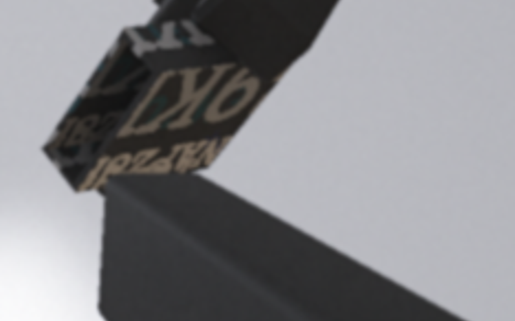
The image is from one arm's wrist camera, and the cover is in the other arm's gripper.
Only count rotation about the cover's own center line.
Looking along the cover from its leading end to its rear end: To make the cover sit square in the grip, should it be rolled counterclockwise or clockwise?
clockwise
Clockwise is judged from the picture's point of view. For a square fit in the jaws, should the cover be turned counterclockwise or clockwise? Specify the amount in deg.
12° clockwise
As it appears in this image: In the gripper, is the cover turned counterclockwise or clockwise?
counterclockwise
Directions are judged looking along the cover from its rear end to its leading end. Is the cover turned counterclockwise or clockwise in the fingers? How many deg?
12° clockwise
